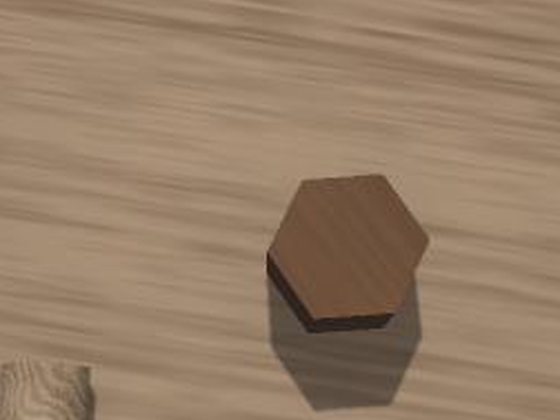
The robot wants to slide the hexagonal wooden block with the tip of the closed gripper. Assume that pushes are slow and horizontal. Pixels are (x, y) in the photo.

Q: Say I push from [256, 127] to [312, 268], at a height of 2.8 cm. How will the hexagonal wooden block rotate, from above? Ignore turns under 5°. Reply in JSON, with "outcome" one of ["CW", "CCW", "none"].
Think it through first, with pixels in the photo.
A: In the photo, it goes mostly down.
The center of mass is at [344, 257]. Projected to the push's height, it's at [345, 253].
The push's line passes left of the center of mass.
Pushing down, left of the center of mass, turns it counterclockwise.
Answer: {"outcome": "CCW"}
